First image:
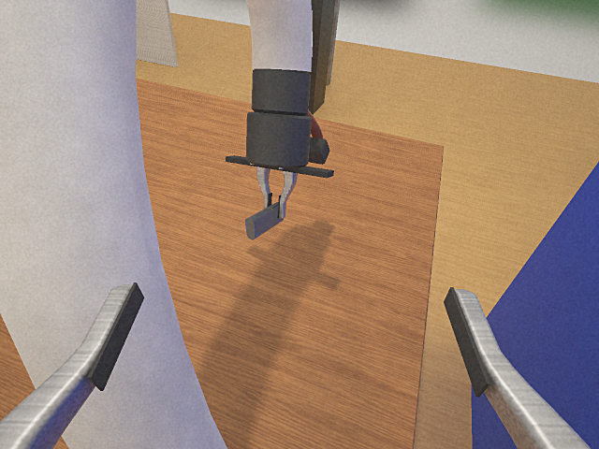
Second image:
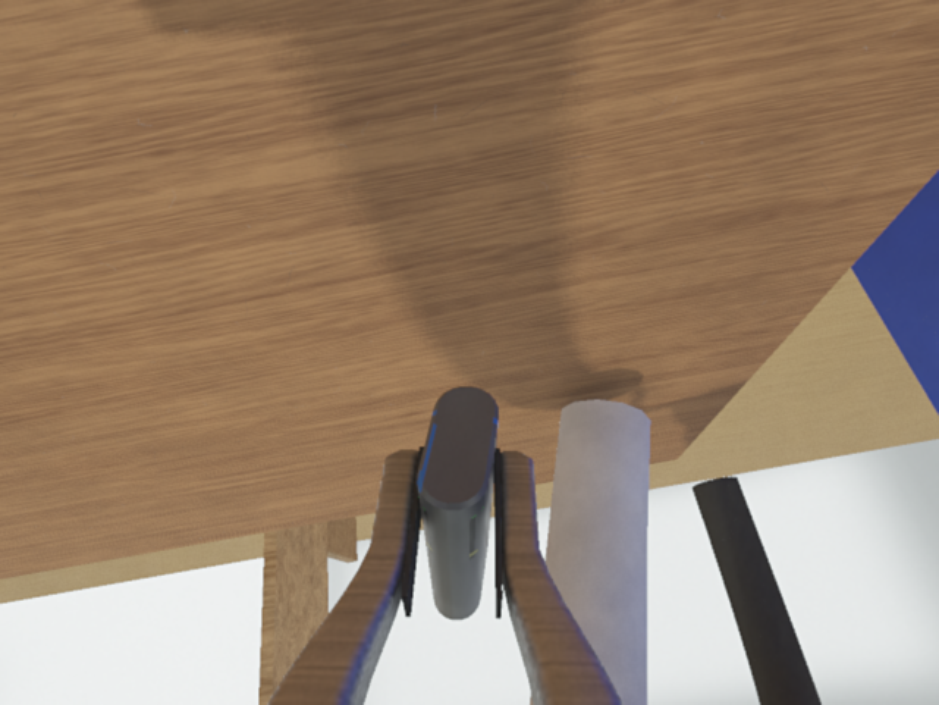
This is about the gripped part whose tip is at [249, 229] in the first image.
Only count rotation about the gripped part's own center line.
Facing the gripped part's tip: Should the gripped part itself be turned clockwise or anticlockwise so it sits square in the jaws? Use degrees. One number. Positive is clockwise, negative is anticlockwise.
8
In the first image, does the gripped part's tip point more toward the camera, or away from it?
toward
